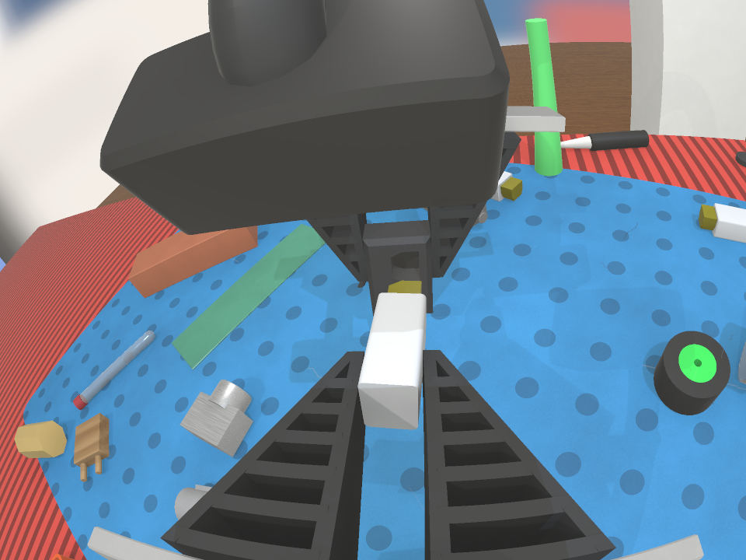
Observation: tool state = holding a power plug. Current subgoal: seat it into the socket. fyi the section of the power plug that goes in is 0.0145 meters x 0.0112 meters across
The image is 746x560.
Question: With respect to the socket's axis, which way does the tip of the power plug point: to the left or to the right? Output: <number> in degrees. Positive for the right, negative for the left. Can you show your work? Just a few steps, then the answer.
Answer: Tip at (405, 297)
30 mm back along its center line: (396, 360)
If it were straight, that would be at (406, 360)
The difference has a component of 9.4 px to the left
At about 3.45 px/mm, that's 9.4 / 3.45 = 2.7 mm
Its rear end leans asin(2.7 / 30) = 5° that way, so its tip points to the right
So: 5
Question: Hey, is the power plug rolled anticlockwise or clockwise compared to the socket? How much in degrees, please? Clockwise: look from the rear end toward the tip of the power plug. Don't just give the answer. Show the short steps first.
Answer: Across its tip, its midline runs from (389, 296) to (421, 297)
Matched to the socket, that would run from (389, 297) to (421, 297)
So it's rolled about 2° clockwise
So: 2° clockwise
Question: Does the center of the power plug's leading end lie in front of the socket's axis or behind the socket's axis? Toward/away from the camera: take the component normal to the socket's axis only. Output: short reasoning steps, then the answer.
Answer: Tip at (405, 297), socket at (405, 267)
Gap along the axis ≈ 27.4 mm
Pushed straight in, it lands at (405, 255)
Its miss has a component of 11.7 px toward the viewer
Scale that way ≈ 2.07 px/mm
Offset = 11.7 / 2.07 = 5.7 mm
So: In front
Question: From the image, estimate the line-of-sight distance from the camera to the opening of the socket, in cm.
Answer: 16.4 cm
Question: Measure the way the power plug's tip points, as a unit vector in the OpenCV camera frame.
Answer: [0.15, -0.58, 0.80]
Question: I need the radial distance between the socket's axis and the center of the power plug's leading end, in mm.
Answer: 5.6
